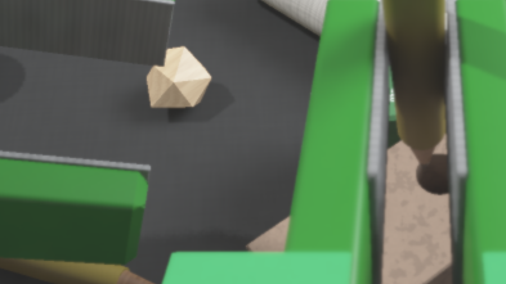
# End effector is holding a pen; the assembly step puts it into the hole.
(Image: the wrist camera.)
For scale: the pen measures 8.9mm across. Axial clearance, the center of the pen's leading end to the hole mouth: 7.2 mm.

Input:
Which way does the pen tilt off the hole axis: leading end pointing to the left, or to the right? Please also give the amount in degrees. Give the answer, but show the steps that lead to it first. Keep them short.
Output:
Leading end at (424, 167)
50 mm back along its center line: (416, 45)
If it were straight, that would be at (426, 3)
The difference has a component of 8.6 px to the left
At about 6.38 px/mm, that's 8.6 / 6.38 = 1.3 mm
Its rear end leans asin(1.3 / 50) = 1° that way, so its leading end points to the right
Answer: 1° right

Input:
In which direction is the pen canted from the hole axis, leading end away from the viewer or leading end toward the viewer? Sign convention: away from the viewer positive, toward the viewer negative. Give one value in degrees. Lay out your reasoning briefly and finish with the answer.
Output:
If it were straight, the pen would be seen about 31° from end-on
It's seen about 22° from end-on
Its rear end leans 31 - 22 = 9° toward the viewer, so its leading end points away from the viewer
Answer: +9

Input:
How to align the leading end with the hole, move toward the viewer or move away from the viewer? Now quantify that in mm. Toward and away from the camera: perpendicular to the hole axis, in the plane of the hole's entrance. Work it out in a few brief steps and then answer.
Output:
Leading end at (424, 167), hole at (439, 173)
Gap along the axis ≈ 7.2 mm
Pushed straight in, it lands at (424, 184)
Its miss has a component of 11.5 px toward the viewer
Scale that way ≈ 4.13 px/mm
Offset = 11.5 / 4.13 = 2.8 mm
Answer: 2.8 mm away

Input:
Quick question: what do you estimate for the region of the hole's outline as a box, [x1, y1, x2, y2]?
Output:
[415, 153, 463, 195]

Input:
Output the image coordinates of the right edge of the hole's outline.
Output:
(463, 174)

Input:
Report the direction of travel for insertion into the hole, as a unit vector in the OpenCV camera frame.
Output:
[0.00, 0.65, 0.76]

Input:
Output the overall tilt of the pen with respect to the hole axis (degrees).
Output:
9
